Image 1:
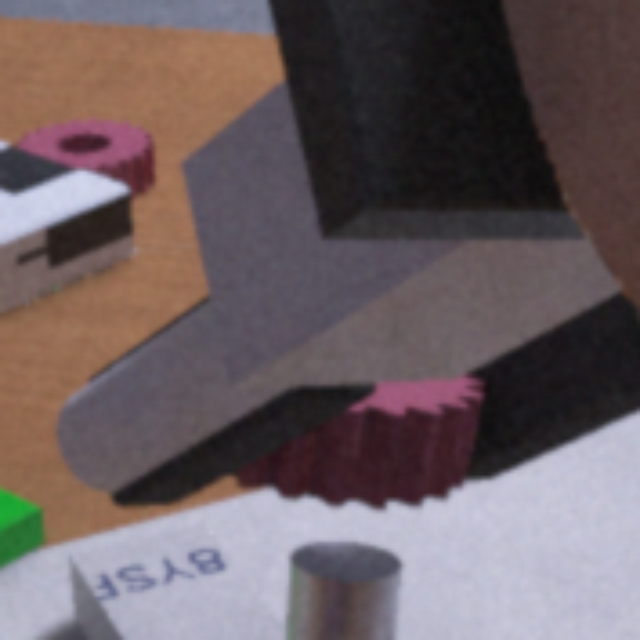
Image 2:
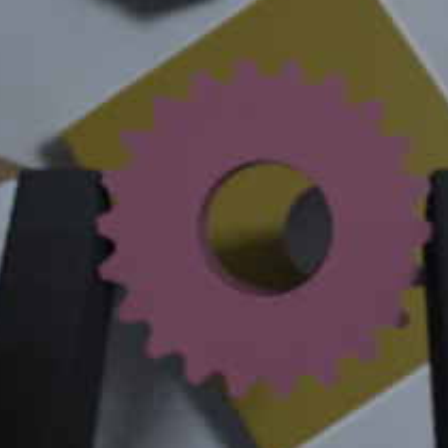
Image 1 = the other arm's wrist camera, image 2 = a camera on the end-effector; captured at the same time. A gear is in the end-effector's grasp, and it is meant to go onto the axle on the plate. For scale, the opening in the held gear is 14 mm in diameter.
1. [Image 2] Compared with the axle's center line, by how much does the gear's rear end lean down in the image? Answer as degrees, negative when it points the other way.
4
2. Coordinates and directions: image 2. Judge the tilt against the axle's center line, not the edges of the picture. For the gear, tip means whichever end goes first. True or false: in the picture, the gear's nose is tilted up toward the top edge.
True
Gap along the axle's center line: 14 mm
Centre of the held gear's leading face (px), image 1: [308, 449]
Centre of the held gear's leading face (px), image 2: [269, 226]
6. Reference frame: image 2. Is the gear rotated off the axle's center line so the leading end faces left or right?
Left
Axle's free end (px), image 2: [335, 231]
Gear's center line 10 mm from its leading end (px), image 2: [265, 228]
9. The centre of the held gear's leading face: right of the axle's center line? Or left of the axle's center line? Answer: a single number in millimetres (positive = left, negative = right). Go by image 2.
6
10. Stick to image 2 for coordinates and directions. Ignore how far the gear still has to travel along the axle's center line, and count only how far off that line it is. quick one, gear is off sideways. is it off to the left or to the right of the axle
to the left
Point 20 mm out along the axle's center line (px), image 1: [358, 391]
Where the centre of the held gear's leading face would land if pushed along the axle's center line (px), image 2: [284, 232]
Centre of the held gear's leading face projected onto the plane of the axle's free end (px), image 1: [300, 569]
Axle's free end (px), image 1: [346, 560]
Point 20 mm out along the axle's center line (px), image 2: [322, 222]
